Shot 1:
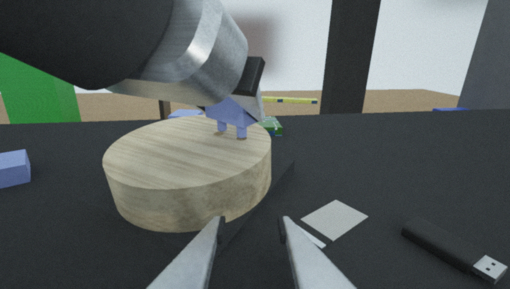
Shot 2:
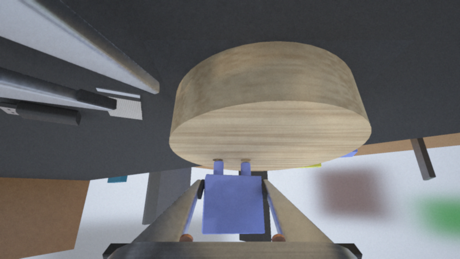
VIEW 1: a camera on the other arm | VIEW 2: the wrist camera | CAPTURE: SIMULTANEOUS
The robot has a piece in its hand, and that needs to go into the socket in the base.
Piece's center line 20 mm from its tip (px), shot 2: (232, 190)
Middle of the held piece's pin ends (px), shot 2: (232, 162)

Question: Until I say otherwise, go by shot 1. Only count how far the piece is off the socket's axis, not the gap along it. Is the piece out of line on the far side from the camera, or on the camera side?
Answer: On the far side from the camera, 3.3 mm.
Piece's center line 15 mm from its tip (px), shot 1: (230, 114)
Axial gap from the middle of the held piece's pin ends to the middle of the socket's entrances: 0.9 mm
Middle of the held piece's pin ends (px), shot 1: (231, 133)
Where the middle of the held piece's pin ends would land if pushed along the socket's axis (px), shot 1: (232, 134)
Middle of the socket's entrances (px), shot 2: (231, 160)
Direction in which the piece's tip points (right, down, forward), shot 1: [0.04, 0.90, 0.44]

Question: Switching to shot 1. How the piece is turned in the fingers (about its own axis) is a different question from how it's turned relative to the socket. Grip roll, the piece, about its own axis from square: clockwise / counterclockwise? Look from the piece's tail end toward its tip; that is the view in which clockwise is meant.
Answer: Clockwise

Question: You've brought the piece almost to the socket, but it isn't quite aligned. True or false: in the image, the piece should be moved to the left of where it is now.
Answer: True

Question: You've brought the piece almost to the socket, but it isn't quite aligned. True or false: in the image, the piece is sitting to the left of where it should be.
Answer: False
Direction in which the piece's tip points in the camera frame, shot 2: [0.00, -0.90, 0.43]
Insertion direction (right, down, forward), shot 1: [0.04, 0.90, 0.44]
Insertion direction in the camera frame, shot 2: [0.00, -0.90, 0.43]

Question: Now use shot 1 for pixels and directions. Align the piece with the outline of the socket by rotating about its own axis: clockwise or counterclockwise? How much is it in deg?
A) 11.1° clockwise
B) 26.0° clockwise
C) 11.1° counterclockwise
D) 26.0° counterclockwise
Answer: C

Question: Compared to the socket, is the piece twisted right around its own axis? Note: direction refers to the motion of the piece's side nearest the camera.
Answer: No
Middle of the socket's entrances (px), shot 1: (229, 136)
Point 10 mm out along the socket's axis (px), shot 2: (231, 173)
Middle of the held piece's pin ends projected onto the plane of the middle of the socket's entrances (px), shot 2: (232, 161)

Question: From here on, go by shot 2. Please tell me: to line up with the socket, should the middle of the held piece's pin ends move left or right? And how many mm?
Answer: 0.4 mm left
